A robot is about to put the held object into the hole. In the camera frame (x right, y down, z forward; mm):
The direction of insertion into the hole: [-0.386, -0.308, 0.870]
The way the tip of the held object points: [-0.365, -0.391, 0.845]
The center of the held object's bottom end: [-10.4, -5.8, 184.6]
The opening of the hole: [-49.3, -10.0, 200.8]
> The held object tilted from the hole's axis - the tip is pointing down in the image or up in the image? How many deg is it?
Up, 5 deg

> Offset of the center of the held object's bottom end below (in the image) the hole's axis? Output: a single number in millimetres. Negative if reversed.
-1.5

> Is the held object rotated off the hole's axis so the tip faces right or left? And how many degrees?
Right, 1 deg

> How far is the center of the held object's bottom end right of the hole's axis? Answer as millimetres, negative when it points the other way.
29.5
